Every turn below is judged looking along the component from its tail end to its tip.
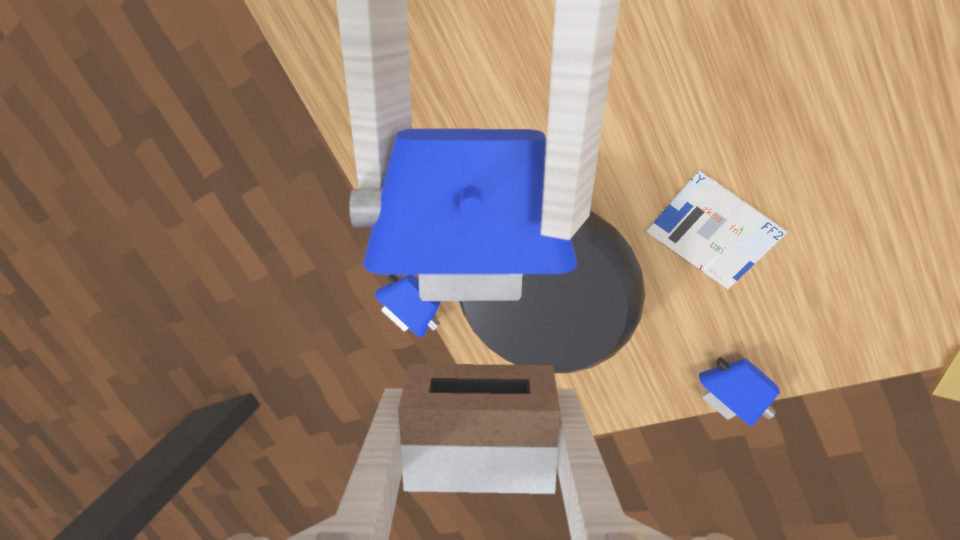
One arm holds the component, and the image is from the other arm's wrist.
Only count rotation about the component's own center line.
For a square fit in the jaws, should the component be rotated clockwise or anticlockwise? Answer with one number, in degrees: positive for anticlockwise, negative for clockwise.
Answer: -26

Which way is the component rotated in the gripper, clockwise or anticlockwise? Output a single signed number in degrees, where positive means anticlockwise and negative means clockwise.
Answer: 26
